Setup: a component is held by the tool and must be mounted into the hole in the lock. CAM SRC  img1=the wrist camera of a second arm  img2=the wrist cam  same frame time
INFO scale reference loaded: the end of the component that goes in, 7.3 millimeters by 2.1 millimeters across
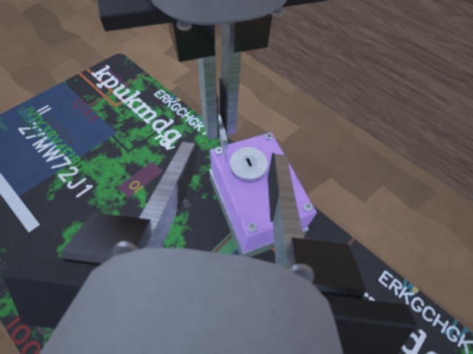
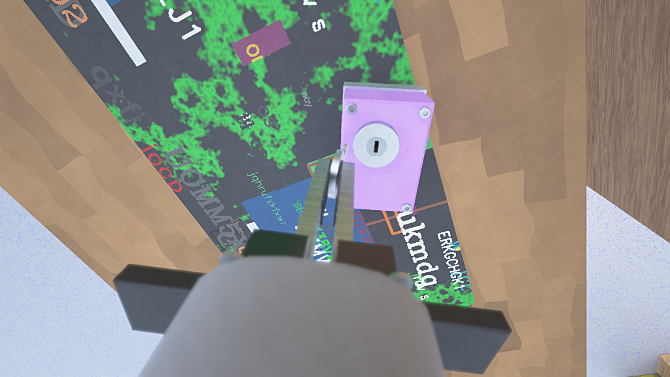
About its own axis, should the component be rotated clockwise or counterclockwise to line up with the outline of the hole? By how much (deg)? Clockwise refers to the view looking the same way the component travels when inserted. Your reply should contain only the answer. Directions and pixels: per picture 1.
4° counterclockwise
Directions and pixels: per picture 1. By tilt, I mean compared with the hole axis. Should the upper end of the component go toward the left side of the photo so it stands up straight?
No
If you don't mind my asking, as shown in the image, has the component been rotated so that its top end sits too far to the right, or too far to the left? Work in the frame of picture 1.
Its top end sits 5° too far to the left.
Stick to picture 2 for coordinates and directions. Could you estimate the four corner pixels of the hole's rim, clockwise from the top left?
(374, 140), (379, 140), (377, 152), (373, 152)
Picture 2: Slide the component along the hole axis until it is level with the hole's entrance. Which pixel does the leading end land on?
(347, 141)
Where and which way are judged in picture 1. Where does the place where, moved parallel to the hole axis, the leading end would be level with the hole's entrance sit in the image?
(225, 166)
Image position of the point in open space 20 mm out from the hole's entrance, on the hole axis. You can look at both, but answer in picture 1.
(251, 146)
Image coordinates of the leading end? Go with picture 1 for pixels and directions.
(225, 160)
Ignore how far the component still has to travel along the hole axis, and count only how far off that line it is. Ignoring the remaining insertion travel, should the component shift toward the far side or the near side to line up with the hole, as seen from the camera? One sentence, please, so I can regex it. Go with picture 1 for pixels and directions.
It should shift toward the far side.
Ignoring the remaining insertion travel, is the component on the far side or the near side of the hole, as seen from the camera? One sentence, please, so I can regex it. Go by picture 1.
It is on the near side.
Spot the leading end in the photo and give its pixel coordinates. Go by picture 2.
(346, 145)
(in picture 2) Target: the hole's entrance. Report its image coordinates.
(376, 146)
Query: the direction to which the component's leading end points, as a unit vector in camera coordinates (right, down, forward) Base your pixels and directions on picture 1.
[0.04, 0.44, 0.90]
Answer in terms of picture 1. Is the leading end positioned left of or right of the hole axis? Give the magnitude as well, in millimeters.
17.9 mm left
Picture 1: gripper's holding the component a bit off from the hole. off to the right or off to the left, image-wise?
to the left
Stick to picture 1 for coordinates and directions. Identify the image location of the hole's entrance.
(249, 162)
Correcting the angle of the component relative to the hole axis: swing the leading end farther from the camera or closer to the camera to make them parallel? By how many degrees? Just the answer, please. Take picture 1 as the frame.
4° closer
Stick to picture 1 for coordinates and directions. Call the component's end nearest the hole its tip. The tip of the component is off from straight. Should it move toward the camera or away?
toward
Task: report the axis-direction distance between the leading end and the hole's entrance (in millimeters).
8.4
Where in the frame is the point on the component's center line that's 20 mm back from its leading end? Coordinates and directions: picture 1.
(223, 145)
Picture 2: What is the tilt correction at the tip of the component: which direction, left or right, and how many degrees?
Left, 6°
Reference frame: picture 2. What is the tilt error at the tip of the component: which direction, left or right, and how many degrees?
Right, 6°
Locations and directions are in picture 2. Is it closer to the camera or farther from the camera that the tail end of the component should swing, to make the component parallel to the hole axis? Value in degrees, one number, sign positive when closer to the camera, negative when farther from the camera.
+1
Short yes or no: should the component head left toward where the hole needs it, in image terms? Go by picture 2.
No
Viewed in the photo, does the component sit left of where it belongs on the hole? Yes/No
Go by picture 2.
Yes
